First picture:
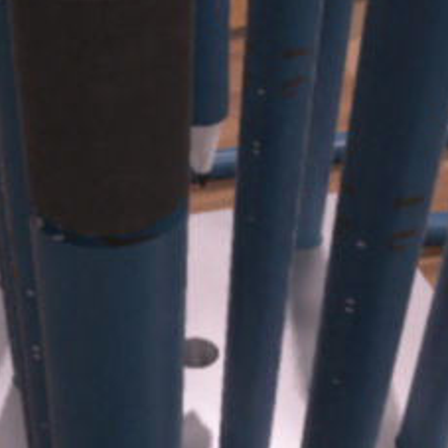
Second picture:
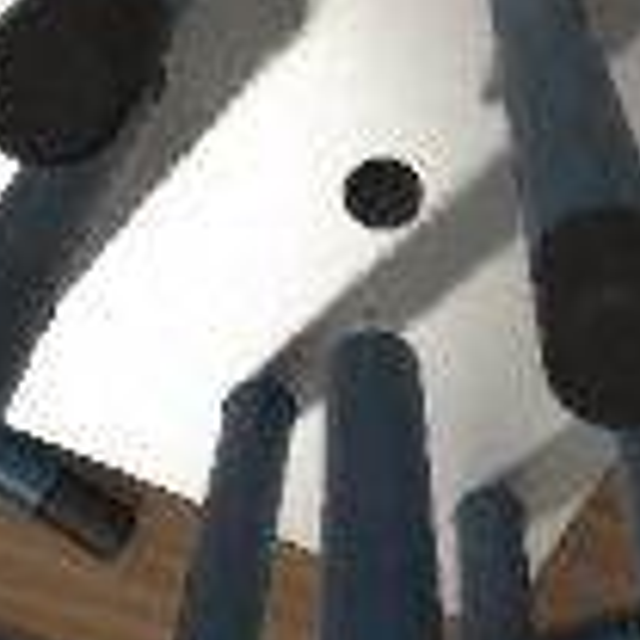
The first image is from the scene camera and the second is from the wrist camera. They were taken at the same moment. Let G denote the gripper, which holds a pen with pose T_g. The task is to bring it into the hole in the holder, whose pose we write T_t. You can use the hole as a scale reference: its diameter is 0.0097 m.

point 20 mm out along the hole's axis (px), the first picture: (198, 275)
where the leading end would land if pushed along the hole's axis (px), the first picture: (196, 352)
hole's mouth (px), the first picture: (195, 352)
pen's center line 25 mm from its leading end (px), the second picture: (374, 422)
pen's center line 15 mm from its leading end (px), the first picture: (202, 110)
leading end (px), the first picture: (202, 186)
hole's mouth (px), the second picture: (382, 194)
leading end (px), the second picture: (371, 313)
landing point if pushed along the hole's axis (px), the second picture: (380, 194)

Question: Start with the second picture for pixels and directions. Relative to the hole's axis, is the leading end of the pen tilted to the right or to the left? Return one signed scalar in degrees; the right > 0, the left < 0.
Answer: -2

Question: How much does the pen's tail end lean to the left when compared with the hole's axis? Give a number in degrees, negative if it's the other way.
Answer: -2

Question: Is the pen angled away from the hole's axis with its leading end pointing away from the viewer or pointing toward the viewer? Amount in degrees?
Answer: 1° toward
